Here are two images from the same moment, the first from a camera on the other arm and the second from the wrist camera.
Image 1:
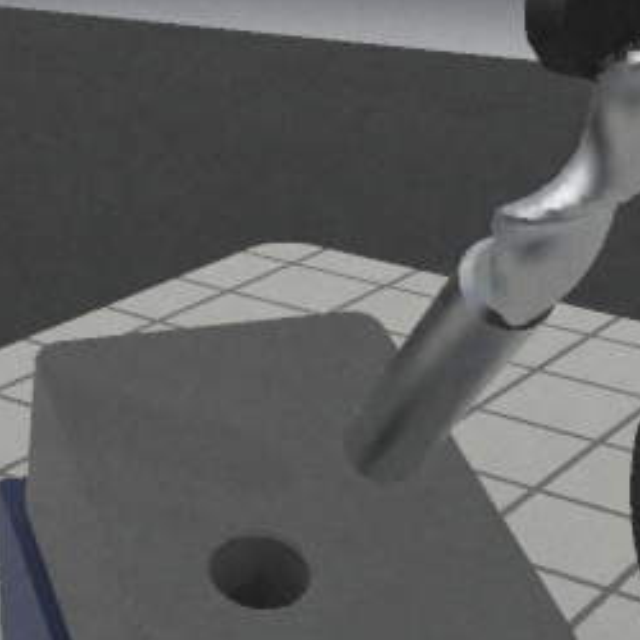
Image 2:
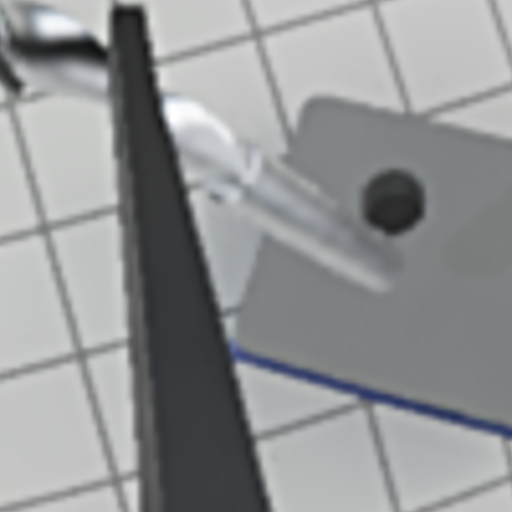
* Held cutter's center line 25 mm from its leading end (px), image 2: (317, 226)
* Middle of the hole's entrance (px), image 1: (260, 568)
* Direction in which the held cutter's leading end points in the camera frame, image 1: [-0.22, 0.35, 0.91]
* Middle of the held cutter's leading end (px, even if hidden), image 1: (381, 446)
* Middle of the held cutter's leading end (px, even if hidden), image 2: (381, 268)
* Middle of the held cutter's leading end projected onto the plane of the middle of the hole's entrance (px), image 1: (359, 538)
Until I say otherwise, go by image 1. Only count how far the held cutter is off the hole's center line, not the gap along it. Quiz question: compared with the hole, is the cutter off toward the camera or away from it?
Away from it
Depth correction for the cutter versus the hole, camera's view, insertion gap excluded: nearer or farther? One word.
nearer
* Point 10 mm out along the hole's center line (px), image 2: (392, 193)
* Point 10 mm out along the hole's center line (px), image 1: (270, 515)
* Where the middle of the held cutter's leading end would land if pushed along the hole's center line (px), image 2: (384, 277)
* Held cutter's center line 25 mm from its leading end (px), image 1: (435, 377)
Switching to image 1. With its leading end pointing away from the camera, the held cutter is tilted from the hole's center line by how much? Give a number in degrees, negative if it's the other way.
27
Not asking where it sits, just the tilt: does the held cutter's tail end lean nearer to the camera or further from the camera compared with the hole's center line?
Nearer
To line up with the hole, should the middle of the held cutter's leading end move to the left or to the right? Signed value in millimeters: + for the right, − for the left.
-12.7
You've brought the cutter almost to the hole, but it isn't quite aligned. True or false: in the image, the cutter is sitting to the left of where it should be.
False
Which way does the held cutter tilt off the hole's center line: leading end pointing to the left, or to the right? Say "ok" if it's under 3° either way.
Left
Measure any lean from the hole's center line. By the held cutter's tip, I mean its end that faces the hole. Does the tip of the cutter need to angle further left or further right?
Further right
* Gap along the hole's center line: 17.4 mm
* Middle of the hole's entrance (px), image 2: (393, 201)
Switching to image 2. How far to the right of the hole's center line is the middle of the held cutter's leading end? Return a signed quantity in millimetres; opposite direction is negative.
-3.0
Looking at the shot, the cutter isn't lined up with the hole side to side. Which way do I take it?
Right
